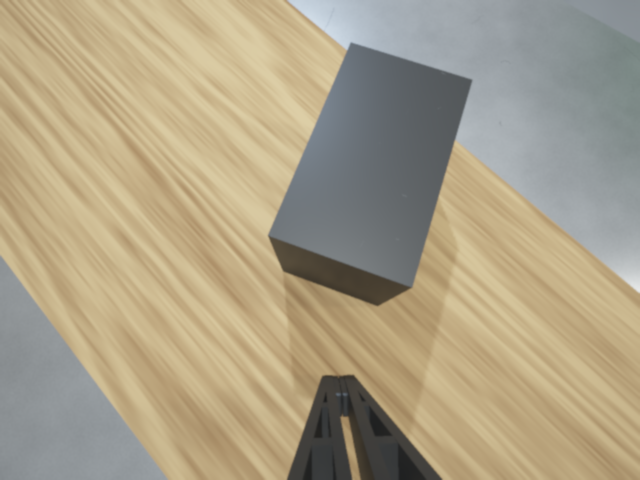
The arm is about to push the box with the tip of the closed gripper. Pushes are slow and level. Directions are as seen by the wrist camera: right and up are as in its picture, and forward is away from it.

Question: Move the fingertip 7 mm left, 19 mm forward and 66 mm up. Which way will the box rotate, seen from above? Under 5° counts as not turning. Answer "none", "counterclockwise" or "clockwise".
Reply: clockwise

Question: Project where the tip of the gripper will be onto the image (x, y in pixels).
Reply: (319, 220)

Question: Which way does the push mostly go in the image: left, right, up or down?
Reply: up

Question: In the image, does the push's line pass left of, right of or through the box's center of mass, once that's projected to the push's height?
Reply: Left of it
